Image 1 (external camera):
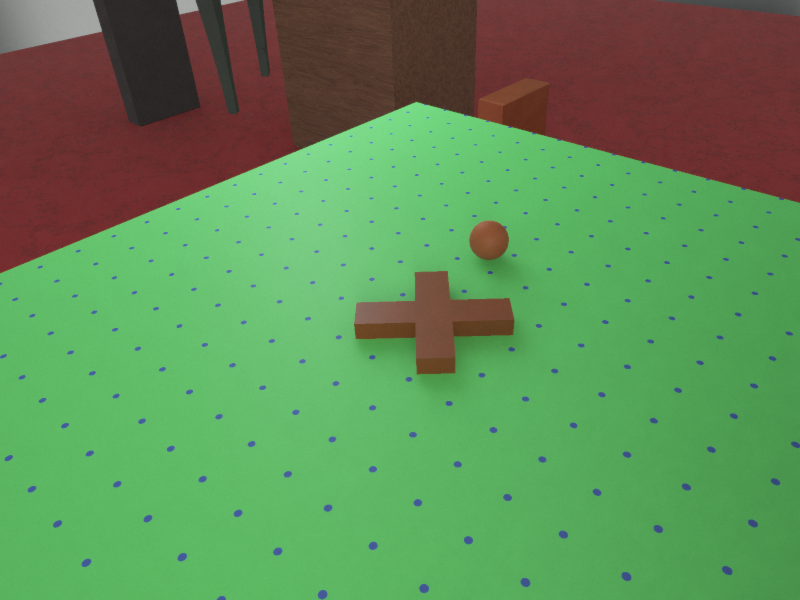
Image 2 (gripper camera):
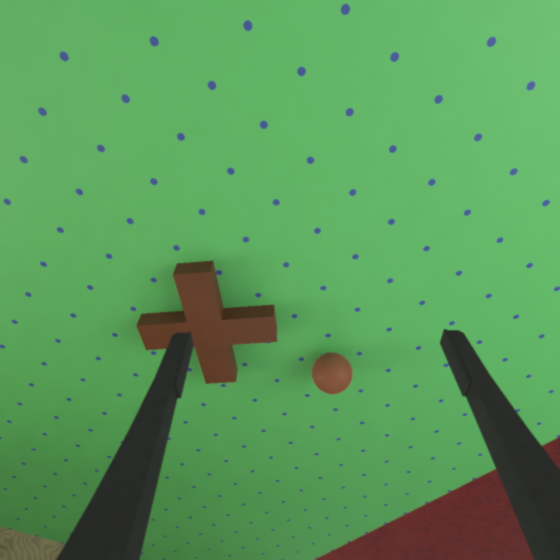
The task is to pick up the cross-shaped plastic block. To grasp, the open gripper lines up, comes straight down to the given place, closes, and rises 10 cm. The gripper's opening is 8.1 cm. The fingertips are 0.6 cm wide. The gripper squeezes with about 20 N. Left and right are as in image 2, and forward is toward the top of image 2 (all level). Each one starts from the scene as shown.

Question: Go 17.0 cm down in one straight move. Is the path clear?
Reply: No

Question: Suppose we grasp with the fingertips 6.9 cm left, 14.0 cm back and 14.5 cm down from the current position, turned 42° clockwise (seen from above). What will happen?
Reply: The fingers miss it, and close on air.

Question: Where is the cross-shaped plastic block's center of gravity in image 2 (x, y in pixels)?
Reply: (209, 327)

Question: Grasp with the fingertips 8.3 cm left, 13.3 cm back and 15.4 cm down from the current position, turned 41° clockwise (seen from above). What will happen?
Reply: It's held firmly, and lifts cleanly.

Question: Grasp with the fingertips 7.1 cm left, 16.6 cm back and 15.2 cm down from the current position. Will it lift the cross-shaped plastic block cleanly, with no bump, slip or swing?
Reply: Yes

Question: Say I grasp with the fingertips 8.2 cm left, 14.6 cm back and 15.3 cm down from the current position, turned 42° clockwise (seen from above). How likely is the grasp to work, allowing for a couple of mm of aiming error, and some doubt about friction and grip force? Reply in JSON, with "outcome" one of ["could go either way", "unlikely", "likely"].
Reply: {"outcome": "could go either way"}

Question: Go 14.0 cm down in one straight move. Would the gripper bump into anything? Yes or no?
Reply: No

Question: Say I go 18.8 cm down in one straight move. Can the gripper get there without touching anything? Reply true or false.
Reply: false

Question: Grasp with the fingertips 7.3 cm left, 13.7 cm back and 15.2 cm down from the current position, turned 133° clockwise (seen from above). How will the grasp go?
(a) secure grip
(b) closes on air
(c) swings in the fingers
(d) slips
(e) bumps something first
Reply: a
